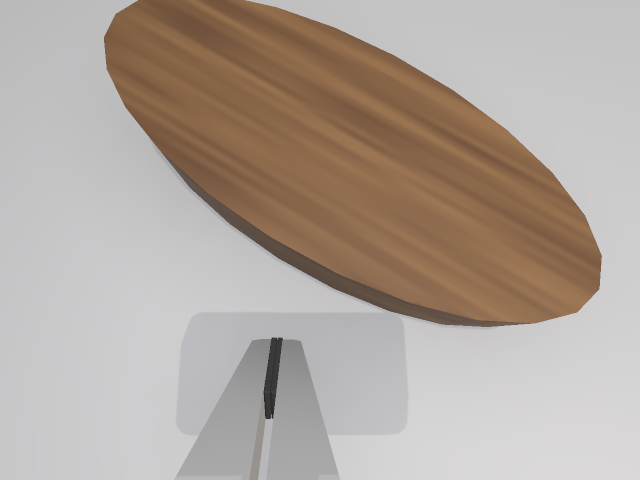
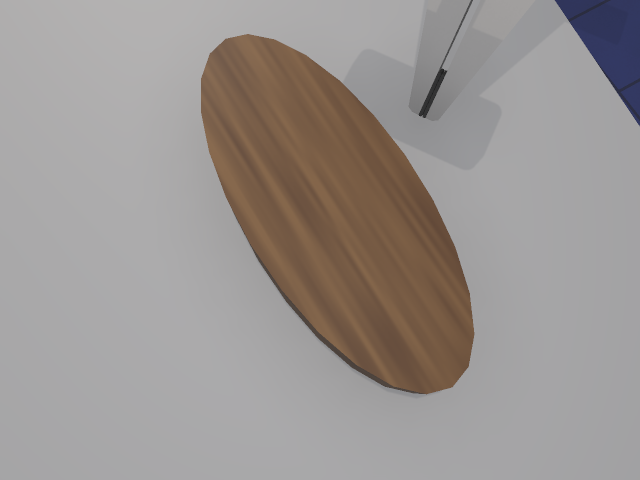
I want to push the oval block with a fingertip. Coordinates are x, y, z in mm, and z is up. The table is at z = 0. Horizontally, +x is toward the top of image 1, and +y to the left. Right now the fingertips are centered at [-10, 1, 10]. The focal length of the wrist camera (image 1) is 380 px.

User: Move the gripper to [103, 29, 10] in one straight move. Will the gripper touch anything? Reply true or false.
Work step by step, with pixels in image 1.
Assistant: Path of the gripper's tip: [277, 349] to [211, 34]
Height above the table: 10 mm to 10 mm
After 28 mm, a finger hits the oval block at [279, 249].
Answer: true
